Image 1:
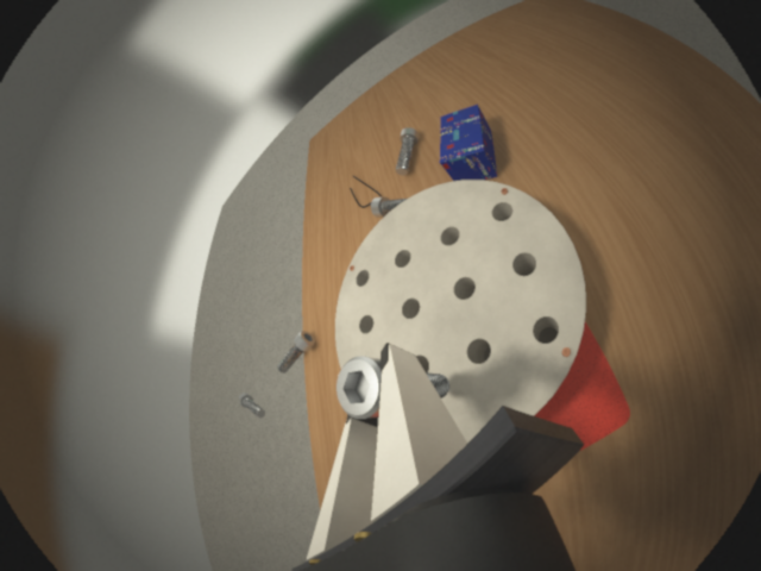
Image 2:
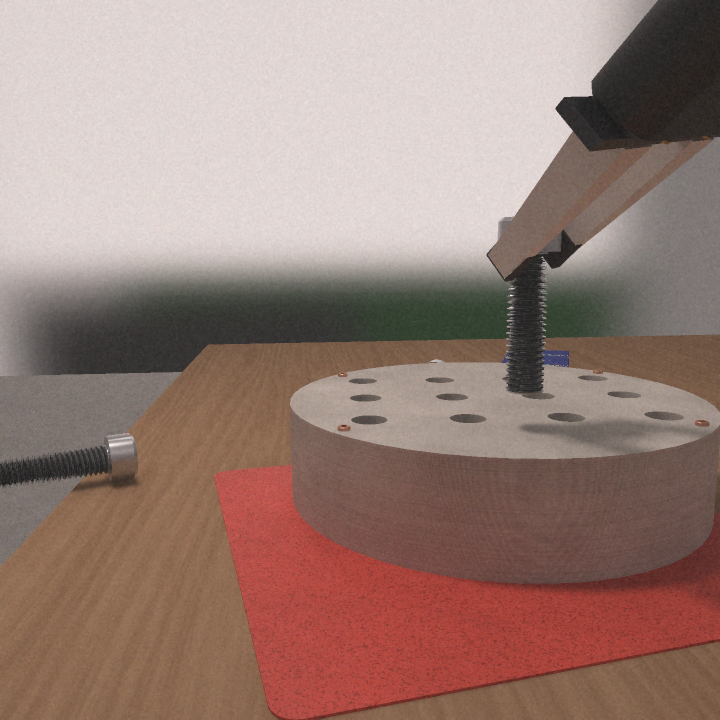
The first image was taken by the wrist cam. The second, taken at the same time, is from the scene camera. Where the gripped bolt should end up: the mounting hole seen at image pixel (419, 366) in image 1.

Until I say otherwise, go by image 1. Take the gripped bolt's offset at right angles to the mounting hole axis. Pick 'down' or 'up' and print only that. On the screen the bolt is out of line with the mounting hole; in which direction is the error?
down
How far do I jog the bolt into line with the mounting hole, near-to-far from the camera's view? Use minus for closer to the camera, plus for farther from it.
+29.0 mm
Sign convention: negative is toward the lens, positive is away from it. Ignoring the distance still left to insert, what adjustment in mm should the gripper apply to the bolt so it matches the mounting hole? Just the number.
29.0
